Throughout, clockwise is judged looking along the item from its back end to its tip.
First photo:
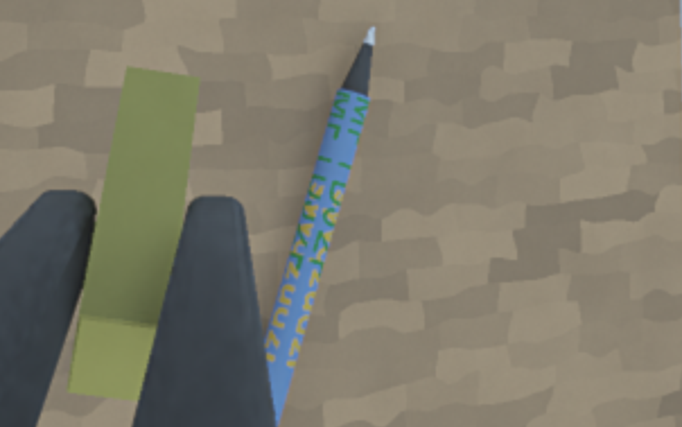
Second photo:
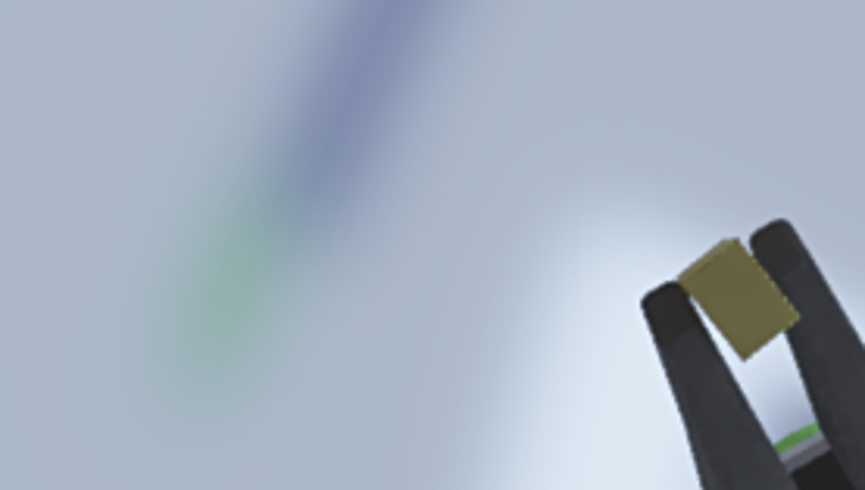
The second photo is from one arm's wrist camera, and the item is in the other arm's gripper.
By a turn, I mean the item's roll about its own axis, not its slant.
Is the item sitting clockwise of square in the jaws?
yes

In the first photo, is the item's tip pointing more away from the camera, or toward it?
away

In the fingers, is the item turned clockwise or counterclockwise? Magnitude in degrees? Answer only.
clockwise, 9 degrees
